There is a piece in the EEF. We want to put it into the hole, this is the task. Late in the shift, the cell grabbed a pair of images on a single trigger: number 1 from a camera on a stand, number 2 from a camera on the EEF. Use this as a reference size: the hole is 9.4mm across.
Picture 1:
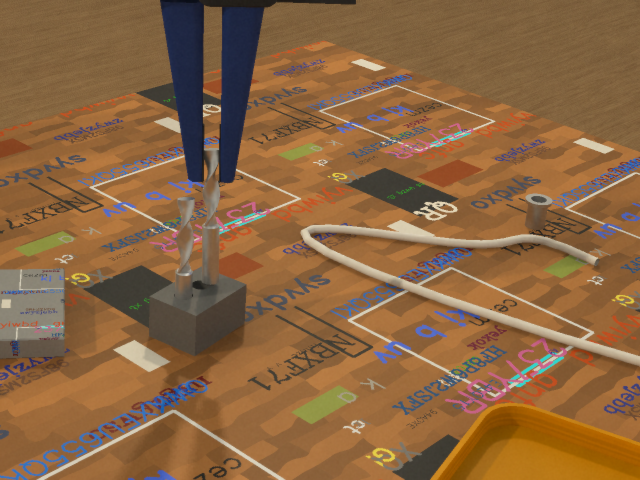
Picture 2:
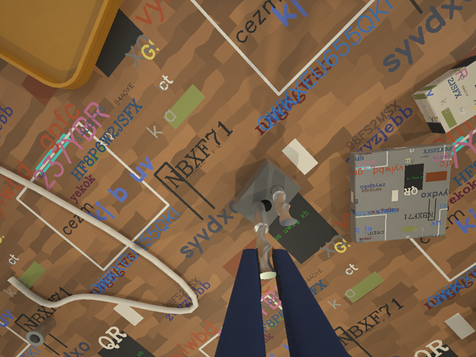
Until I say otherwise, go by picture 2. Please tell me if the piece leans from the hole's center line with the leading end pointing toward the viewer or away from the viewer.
Toward
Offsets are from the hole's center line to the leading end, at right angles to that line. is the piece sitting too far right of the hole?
no
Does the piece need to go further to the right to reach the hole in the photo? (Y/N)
Y
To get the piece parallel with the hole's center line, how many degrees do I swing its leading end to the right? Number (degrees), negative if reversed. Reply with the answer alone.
+0.8
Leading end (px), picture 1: (210, 282)
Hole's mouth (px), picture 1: (200, 285)
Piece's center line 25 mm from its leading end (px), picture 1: (210, 236)
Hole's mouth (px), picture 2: (265, 205)
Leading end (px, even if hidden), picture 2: (258, 206)
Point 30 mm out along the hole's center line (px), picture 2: (268, 223)
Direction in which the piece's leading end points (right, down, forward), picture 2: [0.02, -0.33, 0.94]
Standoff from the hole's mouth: 1.4 mm
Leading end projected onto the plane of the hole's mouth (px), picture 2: (258, 205)
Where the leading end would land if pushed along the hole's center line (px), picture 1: (210, 285)
